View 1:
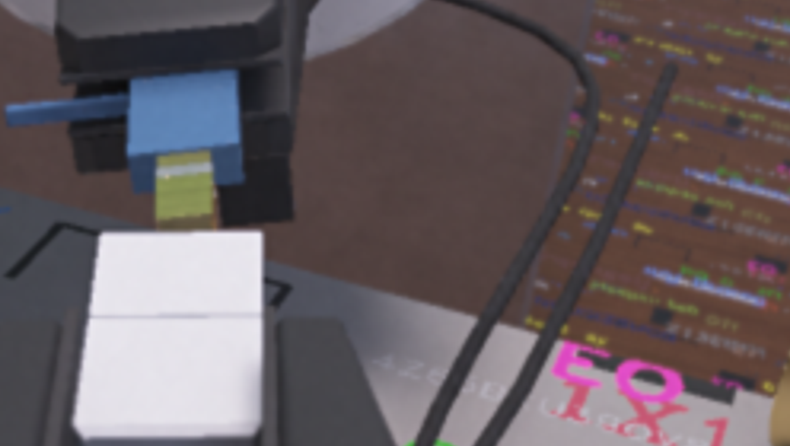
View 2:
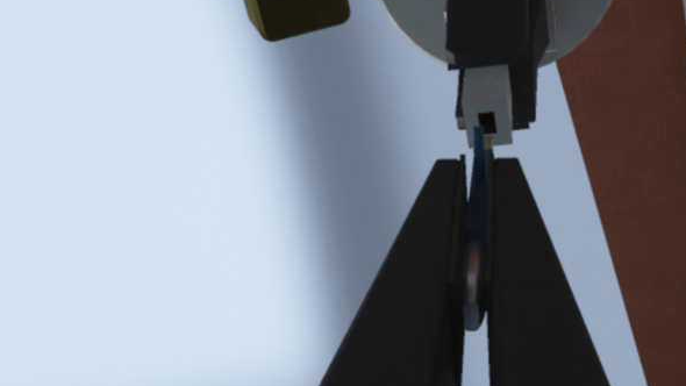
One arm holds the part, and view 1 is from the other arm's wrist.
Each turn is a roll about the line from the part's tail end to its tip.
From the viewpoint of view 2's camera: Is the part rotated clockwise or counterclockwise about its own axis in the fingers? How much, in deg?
0 degrees

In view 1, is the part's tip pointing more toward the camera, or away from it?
toward
